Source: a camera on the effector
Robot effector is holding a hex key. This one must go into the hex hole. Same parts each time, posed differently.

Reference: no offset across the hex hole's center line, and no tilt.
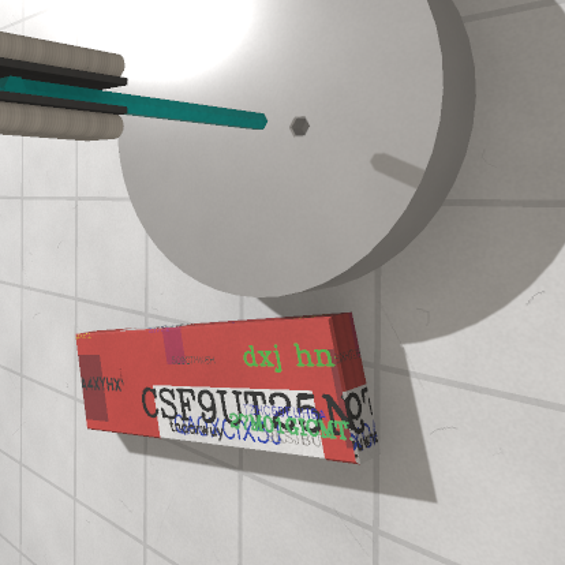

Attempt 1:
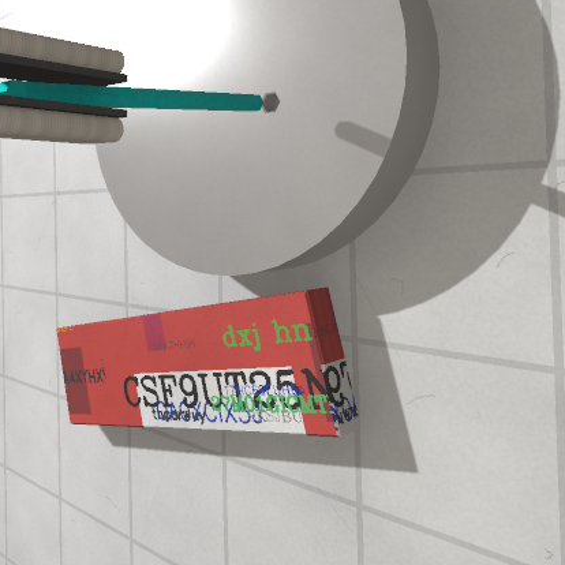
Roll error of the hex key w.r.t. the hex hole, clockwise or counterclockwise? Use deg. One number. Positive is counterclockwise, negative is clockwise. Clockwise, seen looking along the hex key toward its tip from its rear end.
-2
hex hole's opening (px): (270, 102)

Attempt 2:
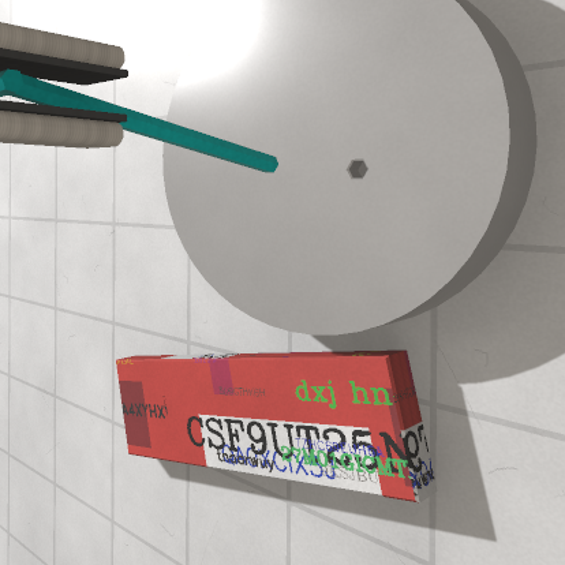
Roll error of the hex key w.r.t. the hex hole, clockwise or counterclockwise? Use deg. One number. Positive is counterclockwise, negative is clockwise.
0
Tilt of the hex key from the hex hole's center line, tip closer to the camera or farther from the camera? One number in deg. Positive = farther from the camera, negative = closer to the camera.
-5
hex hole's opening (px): (357, 169)

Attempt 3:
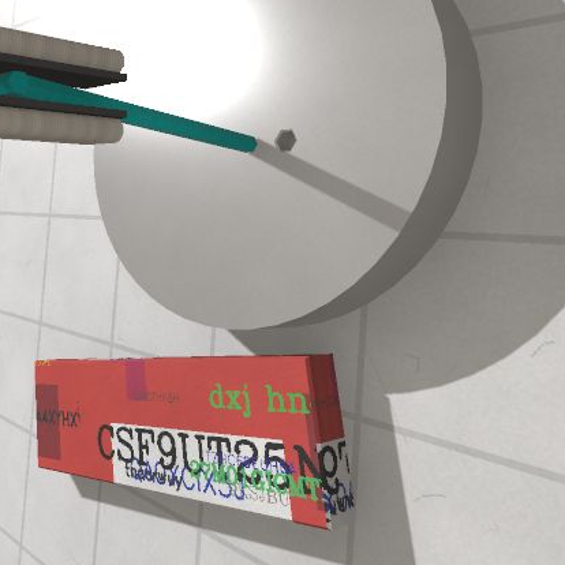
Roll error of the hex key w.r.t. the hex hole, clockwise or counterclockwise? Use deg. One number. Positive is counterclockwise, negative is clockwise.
0
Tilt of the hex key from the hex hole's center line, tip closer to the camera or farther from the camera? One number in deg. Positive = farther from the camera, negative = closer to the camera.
+3
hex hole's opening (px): (285, 140)

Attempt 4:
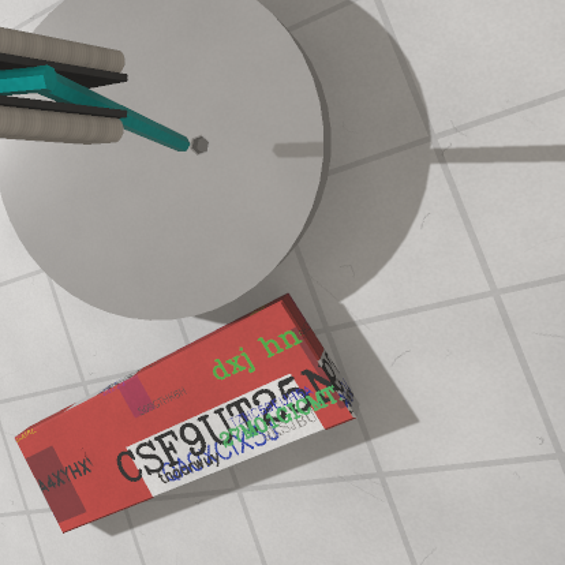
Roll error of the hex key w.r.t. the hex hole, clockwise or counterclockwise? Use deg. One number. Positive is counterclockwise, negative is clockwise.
-19
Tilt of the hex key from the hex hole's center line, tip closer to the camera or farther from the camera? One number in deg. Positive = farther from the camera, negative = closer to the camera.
-1
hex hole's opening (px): (199, 145)

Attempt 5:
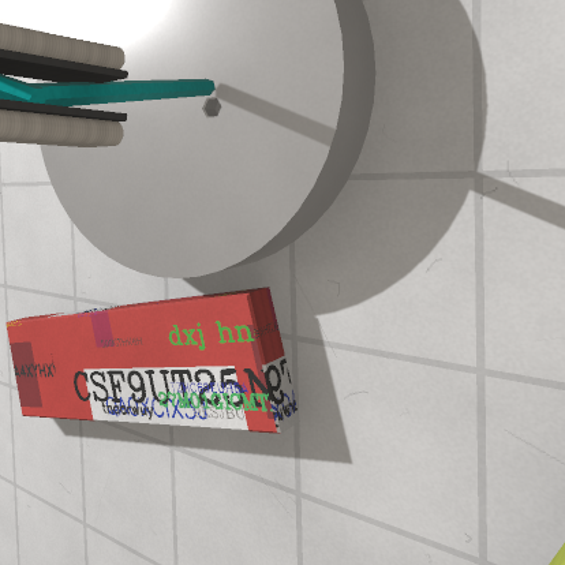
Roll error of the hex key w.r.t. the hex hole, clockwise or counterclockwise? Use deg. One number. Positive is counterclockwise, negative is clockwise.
-20
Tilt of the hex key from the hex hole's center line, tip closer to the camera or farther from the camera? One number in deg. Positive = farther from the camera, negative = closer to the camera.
+11
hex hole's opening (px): (211, 107)

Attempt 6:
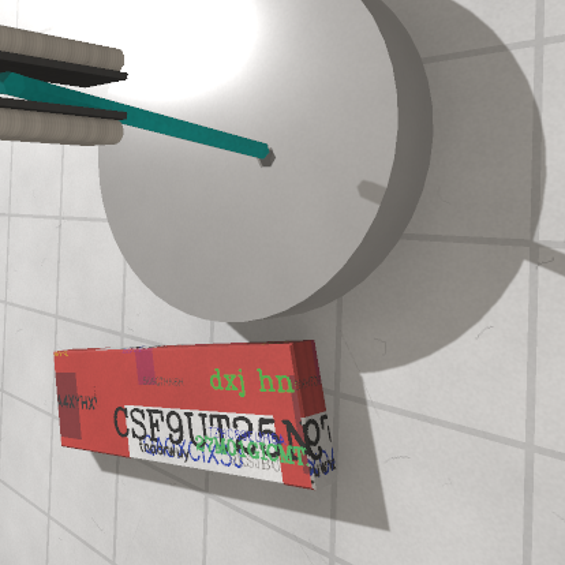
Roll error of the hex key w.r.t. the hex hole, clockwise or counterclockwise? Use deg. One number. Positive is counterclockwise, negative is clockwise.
-12
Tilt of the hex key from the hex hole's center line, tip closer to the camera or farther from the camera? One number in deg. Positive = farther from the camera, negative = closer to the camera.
-1
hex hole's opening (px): (266, 157)

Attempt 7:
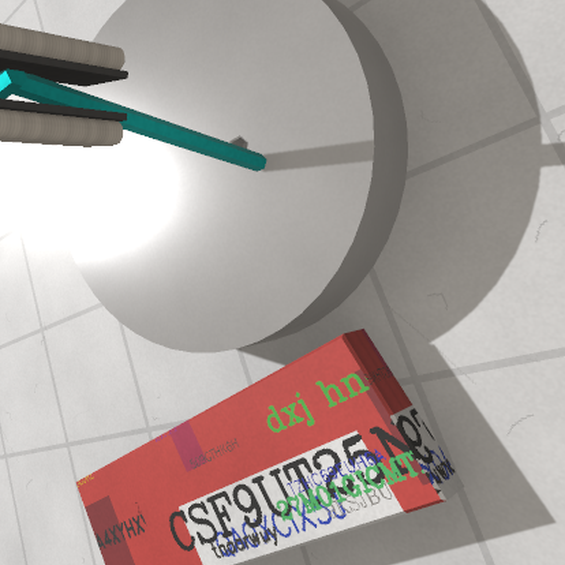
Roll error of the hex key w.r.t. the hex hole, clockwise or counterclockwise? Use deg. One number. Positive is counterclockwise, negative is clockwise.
-5
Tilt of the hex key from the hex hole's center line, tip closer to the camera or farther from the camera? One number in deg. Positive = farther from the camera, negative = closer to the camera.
-5
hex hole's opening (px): (238, 147)
